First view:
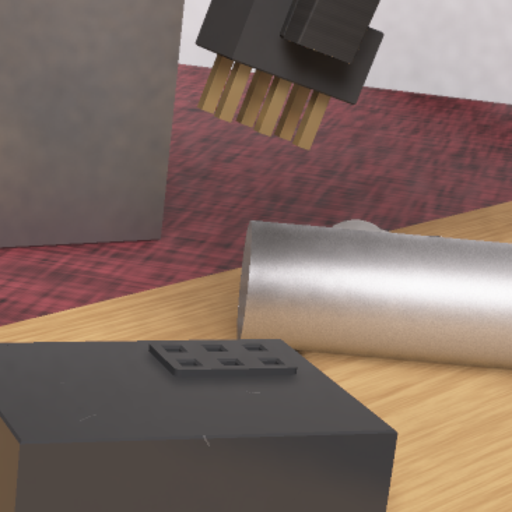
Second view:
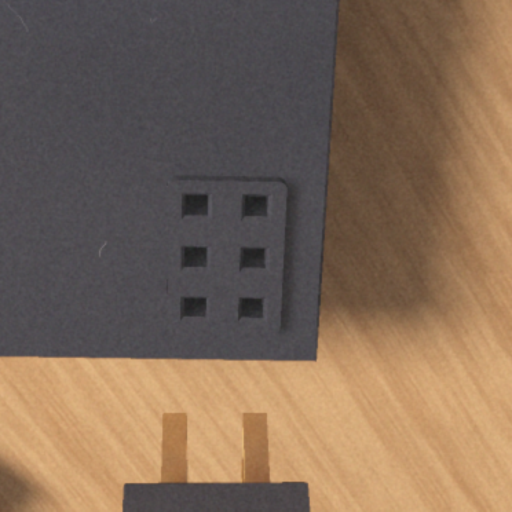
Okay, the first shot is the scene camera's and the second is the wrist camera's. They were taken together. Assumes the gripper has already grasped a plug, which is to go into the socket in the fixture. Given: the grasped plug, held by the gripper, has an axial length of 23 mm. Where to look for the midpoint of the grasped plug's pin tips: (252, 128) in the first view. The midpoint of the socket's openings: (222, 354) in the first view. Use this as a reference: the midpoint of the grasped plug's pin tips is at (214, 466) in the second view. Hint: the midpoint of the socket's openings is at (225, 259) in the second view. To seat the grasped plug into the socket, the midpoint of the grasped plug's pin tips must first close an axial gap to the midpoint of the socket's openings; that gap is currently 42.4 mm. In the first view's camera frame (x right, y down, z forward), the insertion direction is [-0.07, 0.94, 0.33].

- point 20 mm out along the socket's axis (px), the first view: (234, 249)
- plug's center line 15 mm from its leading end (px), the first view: (285, 47)
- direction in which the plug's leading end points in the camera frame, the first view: [-0.34, 0.91, 0.23]
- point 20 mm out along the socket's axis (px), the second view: (227, 343)
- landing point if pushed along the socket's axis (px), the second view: (213, 260)
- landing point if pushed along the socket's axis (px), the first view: (226, 357)

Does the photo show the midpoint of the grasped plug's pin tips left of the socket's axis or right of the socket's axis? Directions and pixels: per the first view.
right

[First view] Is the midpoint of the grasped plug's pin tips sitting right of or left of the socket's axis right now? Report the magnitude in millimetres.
right, 0.7 mm

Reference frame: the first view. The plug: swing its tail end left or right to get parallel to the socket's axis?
left

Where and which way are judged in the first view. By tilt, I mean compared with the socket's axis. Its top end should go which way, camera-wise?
Toward the camera.

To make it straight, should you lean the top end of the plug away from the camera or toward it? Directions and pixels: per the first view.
toward

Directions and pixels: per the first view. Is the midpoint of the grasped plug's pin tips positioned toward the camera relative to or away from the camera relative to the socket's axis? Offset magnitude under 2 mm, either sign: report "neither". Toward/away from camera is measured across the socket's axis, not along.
neither

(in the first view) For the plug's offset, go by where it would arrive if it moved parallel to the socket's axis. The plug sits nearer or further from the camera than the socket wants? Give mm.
Nearer, 1.4 mm.
